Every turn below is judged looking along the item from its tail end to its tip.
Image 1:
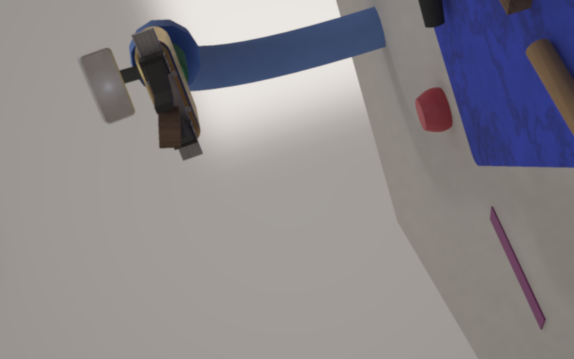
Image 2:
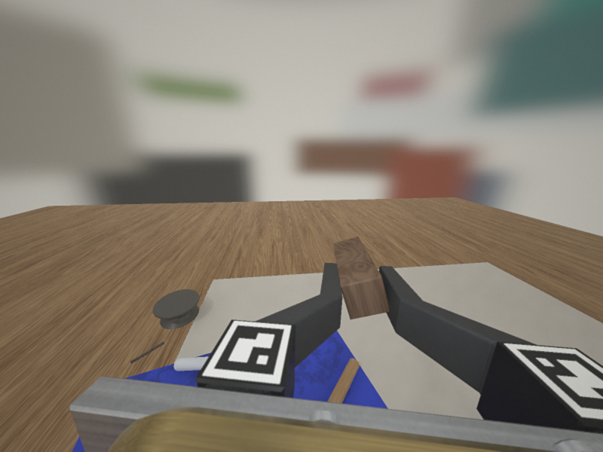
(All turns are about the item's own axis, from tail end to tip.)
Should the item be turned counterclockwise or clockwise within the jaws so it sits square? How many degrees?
19° clockwise
